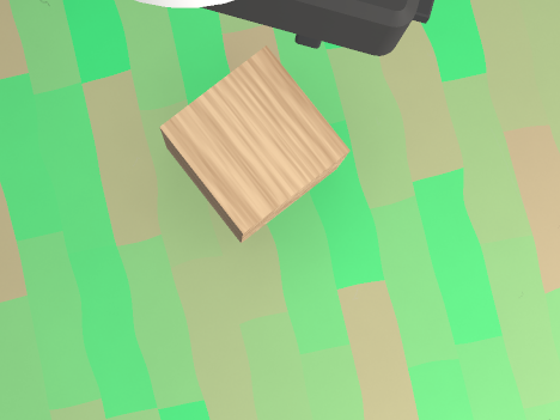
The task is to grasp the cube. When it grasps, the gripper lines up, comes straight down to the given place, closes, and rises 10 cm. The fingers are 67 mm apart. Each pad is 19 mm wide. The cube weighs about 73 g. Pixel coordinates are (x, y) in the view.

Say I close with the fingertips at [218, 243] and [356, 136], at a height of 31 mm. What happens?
It's held firmly, and lifts cleanly.
